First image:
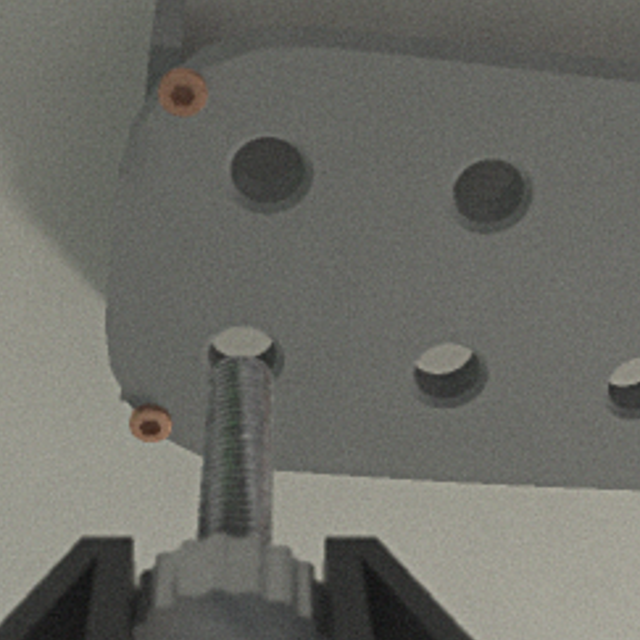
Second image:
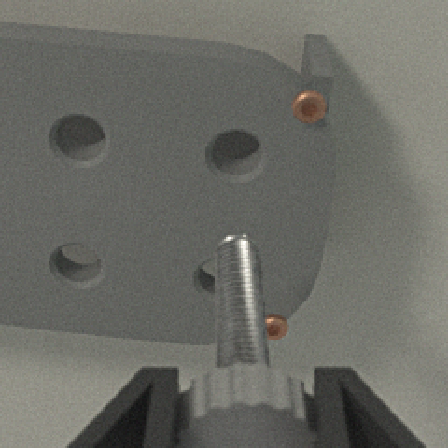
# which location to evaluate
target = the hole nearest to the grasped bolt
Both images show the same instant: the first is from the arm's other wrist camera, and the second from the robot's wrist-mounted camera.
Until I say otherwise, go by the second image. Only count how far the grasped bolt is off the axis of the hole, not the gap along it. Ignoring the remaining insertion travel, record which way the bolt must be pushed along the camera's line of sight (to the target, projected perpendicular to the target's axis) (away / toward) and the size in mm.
Toward, 6.8 mm
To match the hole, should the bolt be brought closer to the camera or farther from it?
Closer
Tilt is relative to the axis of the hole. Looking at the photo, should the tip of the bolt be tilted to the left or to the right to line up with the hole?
To the right.
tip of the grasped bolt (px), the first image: (241, 380)
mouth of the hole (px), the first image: (242, 360)
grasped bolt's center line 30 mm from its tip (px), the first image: (230, 619)
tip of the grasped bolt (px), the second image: (237, 252)
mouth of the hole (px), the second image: (236, 156)
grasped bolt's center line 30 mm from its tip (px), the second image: (245, 423)
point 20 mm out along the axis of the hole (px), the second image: (234, 242)
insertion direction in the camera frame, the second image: [0.00, -0.45, 0.89]
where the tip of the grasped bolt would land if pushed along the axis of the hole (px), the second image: (238, 198)
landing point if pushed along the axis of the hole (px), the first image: (240, 303)
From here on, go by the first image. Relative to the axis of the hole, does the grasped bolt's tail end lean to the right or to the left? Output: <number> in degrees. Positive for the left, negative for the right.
+2
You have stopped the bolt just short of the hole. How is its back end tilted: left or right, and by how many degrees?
Left, 2°
